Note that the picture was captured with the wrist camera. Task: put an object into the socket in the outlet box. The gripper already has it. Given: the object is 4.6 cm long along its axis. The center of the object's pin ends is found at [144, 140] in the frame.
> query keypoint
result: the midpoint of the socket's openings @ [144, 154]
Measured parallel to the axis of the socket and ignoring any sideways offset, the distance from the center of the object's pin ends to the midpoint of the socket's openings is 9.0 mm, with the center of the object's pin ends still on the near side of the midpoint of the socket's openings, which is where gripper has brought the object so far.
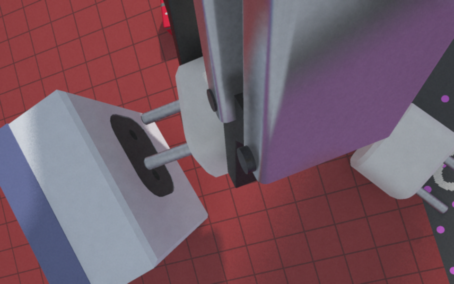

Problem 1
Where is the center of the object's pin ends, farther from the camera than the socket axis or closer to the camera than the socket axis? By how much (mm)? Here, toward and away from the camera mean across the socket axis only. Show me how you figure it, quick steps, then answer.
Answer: Leading end at [144, 140], socket at [144, 154]
Gap along the axis ≈ 9.0 mm
Pushed straight in, it lands at [124, 154]
Its miss has a component of 16.3 px closer to the camera
Scale that way ≈ 1.04 px/mm
Offset = 16.3 / 1.04 = 15.7 mm
Final answer: Closer, 15.7 mm

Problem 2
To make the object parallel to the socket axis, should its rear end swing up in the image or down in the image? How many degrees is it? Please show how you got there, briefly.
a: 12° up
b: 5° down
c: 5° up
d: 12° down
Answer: Leading end at [144, 140]
20 mm back along its center line: [197, 121]
If it were straight, that would be at [192, 109]
The difference has a component of 12.2 px down in the image
At about 2.97 px/mm, that's 12.2 / 2.97 = 4.1 mm
Its rear end leans asin(4.1 / 20) = 12° that way, so its leading end points up in the image
Final answer: a

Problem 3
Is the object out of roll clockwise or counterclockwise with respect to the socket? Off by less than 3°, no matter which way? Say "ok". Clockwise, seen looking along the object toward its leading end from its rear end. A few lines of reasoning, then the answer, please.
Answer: Across its leading end, its midline runs from [143, 115] to [147, 169]
Matched to the socket, that would run from [135, 109] to [155, 172]
So it's rolled about 29° clockwise
Final answer: Clockwise
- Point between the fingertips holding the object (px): [235, 112]
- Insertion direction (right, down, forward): [-0.84, 0.52, 0.14]
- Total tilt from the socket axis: 12°
